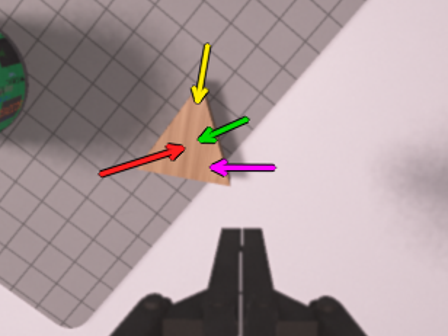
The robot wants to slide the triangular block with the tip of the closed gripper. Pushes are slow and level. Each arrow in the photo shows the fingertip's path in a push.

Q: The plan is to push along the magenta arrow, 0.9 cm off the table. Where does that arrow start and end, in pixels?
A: From [273, 167] to [213, 167]

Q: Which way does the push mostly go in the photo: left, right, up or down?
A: left

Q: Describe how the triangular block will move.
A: It slides, and turns clockwise by about 25° (seen from above).
